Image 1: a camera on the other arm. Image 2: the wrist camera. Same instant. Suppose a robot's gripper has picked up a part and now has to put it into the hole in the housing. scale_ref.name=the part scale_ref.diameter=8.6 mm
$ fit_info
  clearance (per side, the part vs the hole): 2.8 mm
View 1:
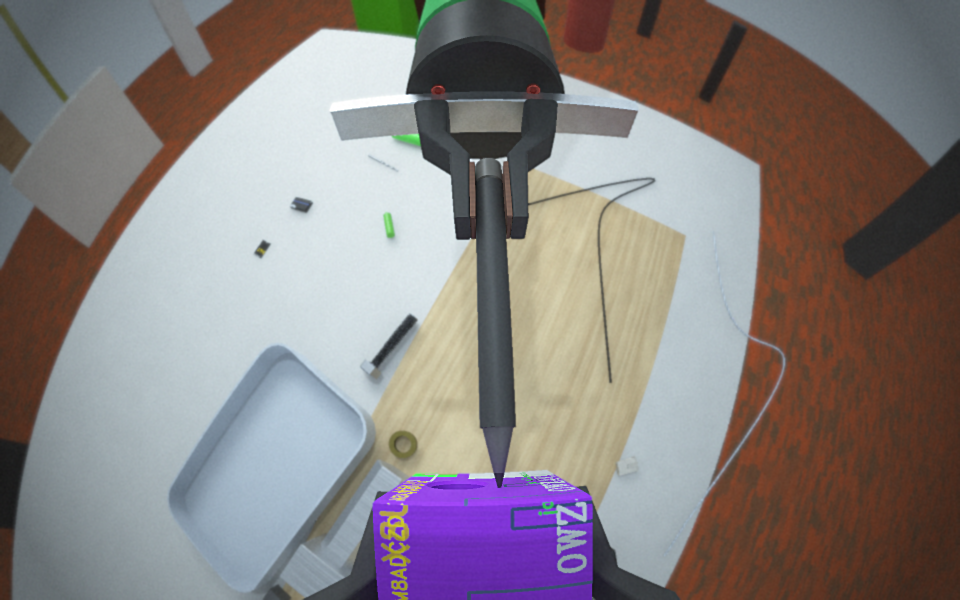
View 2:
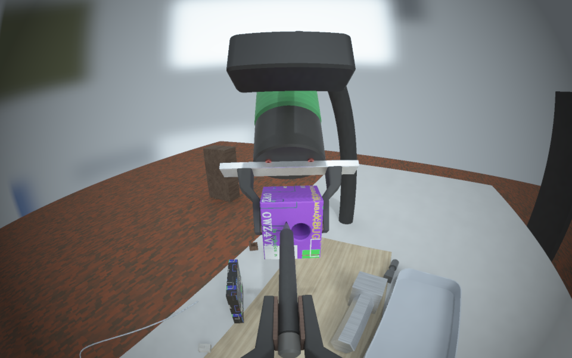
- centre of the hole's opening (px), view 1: (457, 484)
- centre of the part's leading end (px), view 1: (499, 487)
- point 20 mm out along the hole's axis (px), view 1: (456, 408)
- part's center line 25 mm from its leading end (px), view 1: (496, 383)
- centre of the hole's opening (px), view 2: (300, 232)
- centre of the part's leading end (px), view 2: (286, 221)
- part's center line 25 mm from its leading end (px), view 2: (286, 244)
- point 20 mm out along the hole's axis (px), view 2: (303, 248)
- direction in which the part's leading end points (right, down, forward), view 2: [-0.01, -0.37, 0.93]
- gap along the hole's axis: 0 mm
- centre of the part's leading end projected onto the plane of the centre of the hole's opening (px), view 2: (286, 221)
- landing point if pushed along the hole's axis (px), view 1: (499, 489)

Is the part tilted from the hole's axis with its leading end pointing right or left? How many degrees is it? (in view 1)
0°

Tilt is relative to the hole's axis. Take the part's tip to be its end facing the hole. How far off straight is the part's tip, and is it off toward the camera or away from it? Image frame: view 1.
4°, toward the camera

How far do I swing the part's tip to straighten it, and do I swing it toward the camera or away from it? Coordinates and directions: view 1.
4°, away from the camera

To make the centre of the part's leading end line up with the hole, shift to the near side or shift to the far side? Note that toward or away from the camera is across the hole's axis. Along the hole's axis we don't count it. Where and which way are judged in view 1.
far side

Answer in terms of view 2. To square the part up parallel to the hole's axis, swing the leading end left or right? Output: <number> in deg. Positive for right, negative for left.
-1

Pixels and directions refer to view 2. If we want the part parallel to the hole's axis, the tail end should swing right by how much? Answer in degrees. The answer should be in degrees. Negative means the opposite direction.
1
